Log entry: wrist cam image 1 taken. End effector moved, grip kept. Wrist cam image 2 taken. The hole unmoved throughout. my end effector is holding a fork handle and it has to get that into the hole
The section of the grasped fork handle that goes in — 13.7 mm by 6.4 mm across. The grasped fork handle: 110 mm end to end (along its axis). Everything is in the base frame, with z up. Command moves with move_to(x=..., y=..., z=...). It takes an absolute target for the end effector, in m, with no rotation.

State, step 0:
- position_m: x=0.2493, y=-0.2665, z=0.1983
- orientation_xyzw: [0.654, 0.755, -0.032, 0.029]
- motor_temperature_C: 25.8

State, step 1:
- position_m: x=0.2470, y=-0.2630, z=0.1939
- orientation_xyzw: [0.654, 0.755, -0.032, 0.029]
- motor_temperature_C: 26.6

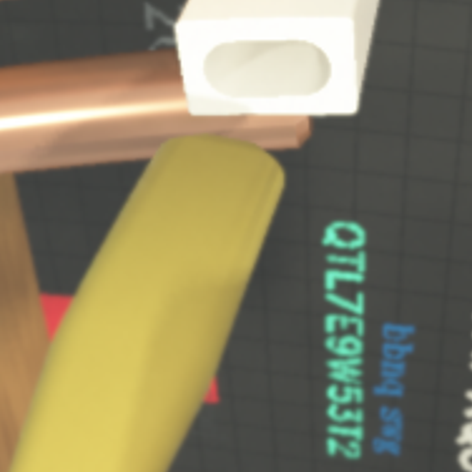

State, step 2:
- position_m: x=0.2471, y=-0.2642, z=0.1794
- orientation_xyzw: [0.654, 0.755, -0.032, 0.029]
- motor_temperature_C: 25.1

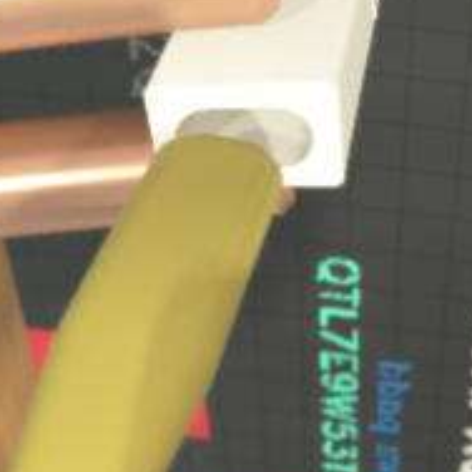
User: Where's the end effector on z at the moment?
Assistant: 0.1794 m
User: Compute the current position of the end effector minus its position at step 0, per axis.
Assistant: x=-0.0022, y=0.0023, z=-0.0189
